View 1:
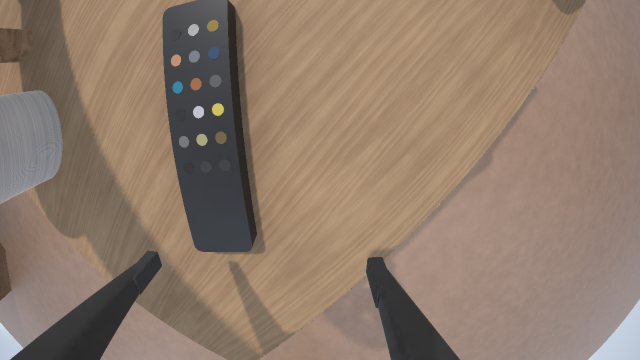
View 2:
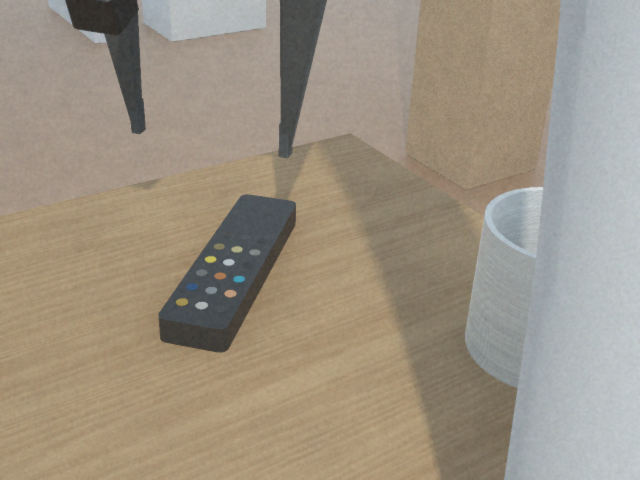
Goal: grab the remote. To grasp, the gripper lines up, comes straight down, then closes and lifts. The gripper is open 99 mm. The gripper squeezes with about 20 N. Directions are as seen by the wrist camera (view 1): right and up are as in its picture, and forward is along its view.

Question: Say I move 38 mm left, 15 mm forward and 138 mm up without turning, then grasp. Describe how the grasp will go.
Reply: It's held firmly, and lifts cleanly.
